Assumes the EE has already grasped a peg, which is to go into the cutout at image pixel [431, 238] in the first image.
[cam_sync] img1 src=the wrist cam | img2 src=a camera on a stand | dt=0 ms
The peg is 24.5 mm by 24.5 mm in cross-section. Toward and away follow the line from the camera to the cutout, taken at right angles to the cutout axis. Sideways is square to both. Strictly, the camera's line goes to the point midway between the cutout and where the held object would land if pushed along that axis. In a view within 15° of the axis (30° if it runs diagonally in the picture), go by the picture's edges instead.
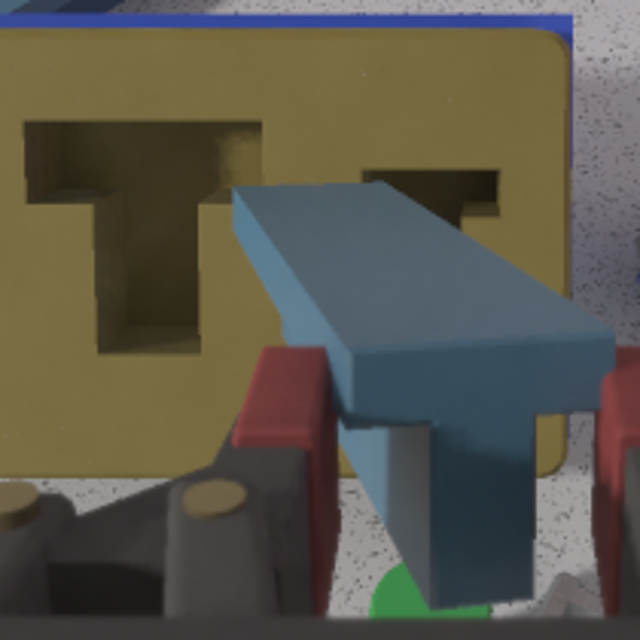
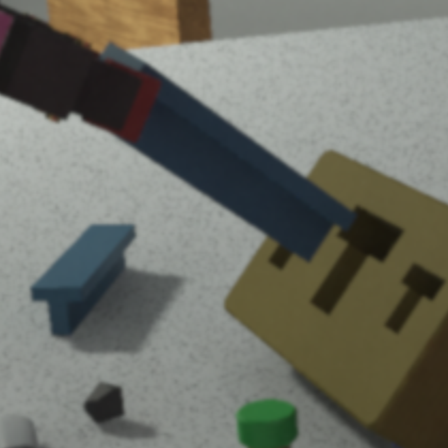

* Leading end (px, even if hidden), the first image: (309,258)
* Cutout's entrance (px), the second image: (410,300)
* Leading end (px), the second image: (320,231)
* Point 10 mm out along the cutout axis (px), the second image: (391,287)
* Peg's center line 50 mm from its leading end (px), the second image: (231,169)
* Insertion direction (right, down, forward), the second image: [0.68, 0.47, 0.56]
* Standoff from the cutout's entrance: 37.4 mm
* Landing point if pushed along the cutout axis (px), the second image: (392,280)
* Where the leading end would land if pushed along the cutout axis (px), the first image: (331,223)
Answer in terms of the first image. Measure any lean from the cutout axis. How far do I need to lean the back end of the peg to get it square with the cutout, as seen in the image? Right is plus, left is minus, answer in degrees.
-14°
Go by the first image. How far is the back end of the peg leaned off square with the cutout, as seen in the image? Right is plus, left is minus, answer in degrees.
14°
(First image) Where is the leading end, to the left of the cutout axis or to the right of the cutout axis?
Left
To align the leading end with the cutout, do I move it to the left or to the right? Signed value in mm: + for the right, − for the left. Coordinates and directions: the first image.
19.0
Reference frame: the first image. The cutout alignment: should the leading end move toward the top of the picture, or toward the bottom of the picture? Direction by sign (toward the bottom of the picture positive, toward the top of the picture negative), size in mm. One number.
2.9
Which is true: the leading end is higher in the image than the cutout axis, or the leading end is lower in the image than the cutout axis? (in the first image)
Higher
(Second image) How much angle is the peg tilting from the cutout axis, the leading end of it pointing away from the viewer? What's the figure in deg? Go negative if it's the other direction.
14
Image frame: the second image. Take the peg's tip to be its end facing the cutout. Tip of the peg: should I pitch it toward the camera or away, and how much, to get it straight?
Toward, 14°
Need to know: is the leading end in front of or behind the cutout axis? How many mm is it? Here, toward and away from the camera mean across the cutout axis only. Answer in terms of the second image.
Behind, 19.0 mm
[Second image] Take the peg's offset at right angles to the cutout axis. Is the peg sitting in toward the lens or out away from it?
out
